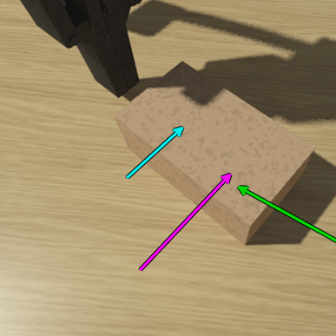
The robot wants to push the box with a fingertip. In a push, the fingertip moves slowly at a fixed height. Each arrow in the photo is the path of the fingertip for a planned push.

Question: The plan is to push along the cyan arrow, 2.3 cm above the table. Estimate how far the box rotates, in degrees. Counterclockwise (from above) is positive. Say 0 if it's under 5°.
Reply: -21
